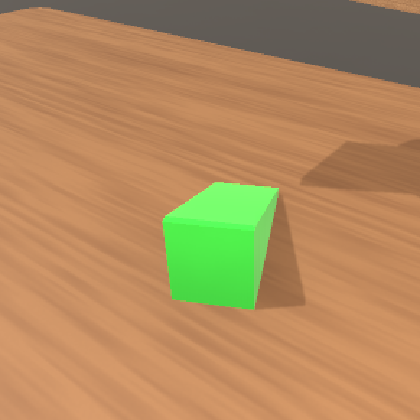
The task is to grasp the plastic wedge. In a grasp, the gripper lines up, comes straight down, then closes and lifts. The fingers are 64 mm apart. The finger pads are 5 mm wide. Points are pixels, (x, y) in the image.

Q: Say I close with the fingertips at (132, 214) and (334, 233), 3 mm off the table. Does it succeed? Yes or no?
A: Yes
